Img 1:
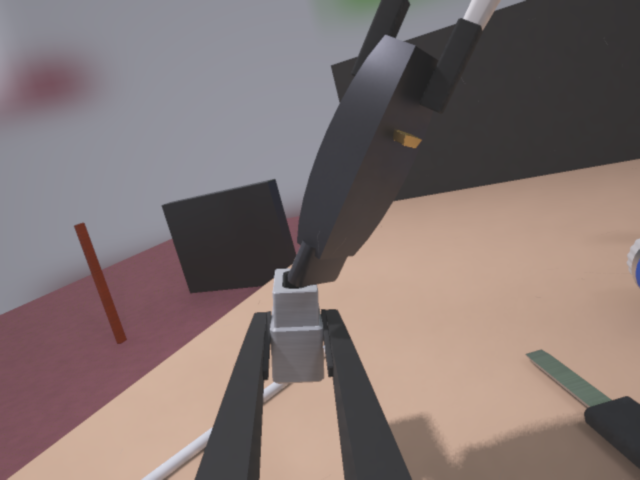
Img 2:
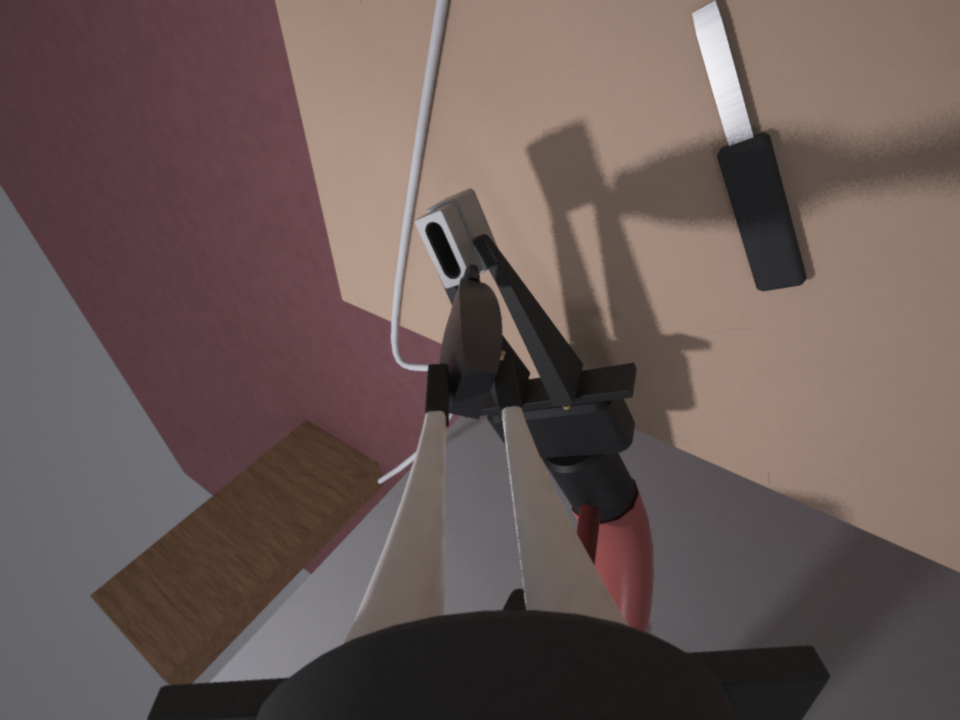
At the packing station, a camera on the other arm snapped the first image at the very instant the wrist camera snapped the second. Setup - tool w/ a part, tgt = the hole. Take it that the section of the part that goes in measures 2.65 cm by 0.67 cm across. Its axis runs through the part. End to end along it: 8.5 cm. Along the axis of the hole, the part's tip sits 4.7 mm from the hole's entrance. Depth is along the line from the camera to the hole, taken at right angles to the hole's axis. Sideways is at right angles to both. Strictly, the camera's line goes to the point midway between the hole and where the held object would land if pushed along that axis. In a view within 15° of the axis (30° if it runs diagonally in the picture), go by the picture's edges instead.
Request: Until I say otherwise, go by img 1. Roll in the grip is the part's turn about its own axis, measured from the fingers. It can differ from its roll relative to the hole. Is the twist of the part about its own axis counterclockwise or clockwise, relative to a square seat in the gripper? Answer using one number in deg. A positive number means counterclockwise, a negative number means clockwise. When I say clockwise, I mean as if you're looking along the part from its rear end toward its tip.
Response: -19
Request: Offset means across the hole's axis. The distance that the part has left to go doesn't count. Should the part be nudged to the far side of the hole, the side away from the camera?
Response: Yes
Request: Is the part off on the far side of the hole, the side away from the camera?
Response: No
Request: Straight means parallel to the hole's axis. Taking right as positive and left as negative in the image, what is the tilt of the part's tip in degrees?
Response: -23°
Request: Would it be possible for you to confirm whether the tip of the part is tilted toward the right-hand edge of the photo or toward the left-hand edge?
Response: It is tilted toward the left-hand edge.
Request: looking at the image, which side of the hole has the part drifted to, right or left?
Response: right
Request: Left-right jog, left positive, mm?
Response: 6.8 mm
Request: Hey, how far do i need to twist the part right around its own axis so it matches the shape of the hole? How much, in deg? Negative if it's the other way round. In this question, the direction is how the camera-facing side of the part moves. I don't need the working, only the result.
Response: 42
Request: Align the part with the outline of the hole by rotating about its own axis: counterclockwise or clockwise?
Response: counterclockwise
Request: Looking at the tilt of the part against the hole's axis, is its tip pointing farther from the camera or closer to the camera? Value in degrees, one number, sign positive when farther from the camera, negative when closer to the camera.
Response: 11
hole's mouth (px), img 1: [295, 278]
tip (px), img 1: [312, 279]
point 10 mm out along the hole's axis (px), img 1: [294, 254]
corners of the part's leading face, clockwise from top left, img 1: [284, 278], [326, 272], [338, 280], [296, 287]
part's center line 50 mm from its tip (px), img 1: [368, 154]
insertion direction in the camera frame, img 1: [0.03, 0.99, 0.17]
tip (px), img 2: [466, 287]
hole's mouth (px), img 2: [443, 251]
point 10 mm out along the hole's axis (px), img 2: [433, 258]
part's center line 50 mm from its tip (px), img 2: [469, 341]
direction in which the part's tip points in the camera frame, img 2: [-0.04, -0.54, 0.84]
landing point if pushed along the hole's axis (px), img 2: [470, 284]
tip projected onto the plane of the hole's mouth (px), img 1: [312, 291]
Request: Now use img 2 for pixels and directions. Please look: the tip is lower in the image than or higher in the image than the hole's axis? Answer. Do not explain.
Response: lower
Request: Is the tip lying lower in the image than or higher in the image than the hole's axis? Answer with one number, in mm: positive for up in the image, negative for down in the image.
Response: -20.8
